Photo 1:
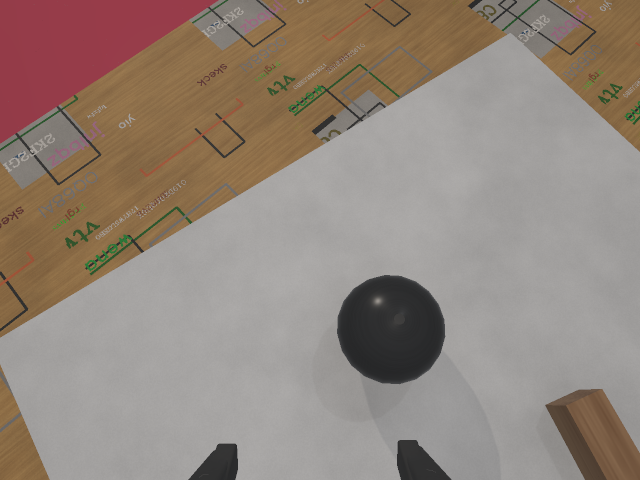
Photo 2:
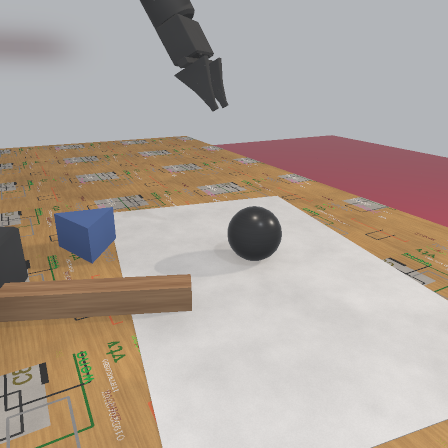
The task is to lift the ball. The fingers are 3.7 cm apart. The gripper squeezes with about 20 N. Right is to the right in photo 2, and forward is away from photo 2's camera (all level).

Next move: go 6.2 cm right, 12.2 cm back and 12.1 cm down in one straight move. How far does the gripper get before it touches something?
All the way
